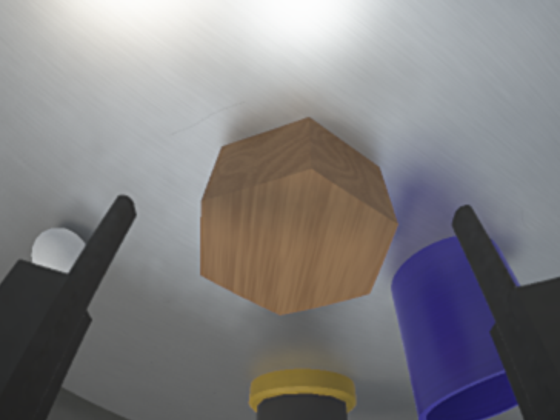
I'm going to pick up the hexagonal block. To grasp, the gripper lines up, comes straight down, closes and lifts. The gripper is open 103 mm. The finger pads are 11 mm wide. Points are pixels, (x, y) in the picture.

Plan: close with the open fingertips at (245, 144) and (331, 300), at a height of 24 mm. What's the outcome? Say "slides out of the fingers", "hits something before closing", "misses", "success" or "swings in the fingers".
success
